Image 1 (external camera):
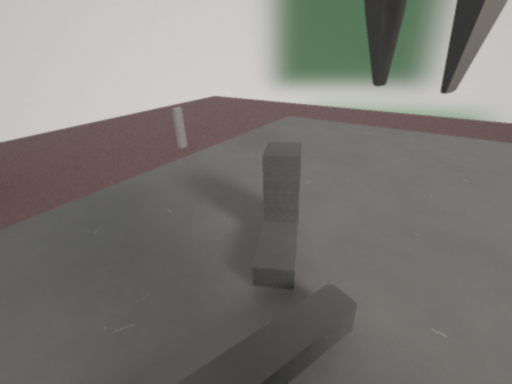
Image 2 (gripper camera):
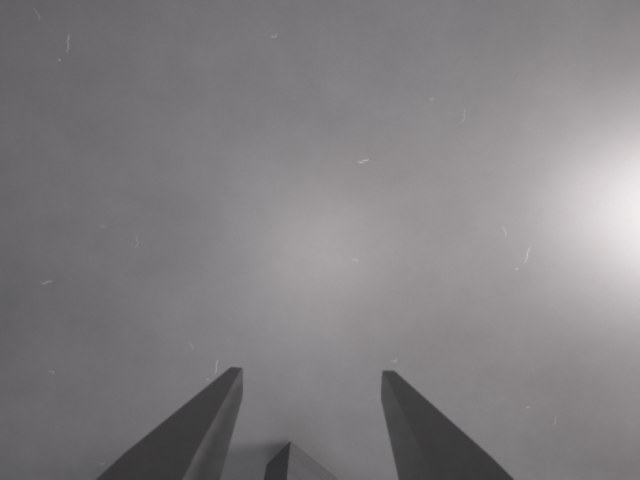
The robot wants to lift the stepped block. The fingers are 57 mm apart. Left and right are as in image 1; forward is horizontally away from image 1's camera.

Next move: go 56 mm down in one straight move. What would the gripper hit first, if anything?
Nothing
